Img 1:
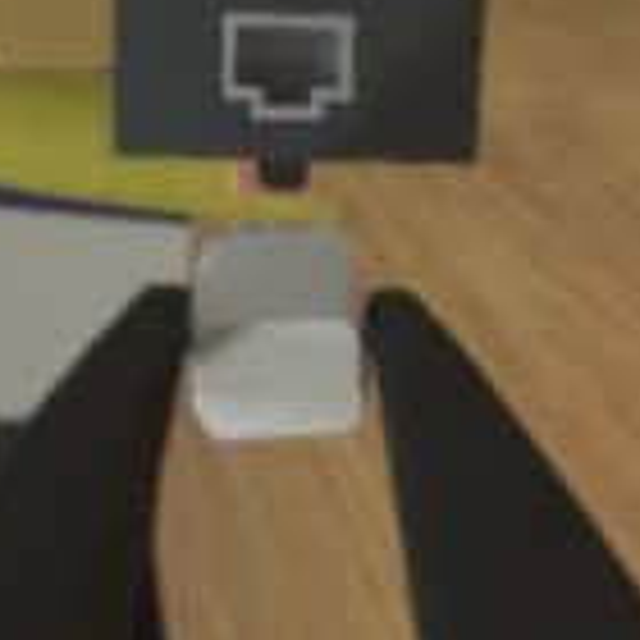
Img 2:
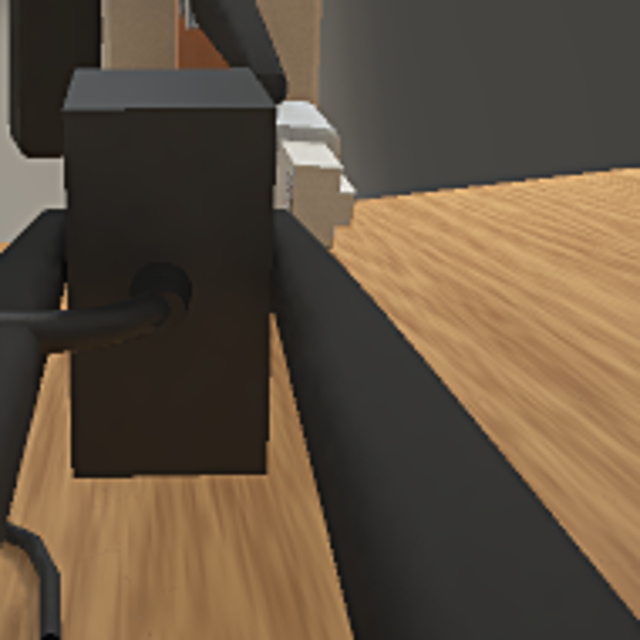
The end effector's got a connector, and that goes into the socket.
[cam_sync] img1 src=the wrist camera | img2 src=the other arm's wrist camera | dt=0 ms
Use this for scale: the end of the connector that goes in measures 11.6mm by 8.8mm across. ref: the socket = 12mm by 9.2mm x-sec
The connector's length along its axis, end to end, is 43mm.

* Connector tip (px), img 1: [282, 250]
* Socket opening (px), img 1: [287, 57]
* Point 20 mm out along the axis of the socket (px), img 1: [287, 83]
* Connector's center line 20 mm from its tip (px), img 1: [281, 302]
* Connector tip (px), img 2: [314, 207]
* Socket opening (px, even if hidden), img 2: [155, 218]
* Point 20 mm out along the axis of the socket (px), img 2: [152, 179]
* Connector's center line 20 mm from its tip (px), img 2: [292, 171]
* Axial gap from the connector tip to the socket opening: 3.5 mm
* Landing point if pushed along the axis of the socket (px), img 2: [318, 215]
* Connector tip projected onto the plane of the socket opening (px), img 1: [282, 243]

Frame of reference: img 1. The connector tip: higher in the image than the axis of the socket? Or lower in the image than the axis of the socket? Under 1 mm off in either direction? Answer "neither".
Lower

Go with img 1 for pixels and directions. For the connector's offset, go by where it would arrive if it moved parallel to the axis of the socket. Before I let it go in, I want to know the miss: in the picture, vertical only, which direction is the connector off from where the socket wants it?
Down

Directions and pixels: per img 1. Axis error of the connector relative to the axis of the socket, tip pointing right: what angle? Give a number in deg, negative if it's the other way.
0.1

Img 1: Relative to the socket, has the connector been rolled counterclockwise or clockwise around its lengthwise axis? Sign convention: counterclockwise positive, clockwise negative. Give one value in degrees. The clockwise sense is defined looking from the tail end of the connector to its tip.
4.9

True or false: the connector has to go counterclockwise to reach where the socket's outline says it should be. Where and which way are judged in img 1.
False.

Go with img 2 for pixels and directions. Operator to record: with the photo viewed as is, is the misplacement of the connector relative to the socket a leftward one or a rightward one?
Rightward
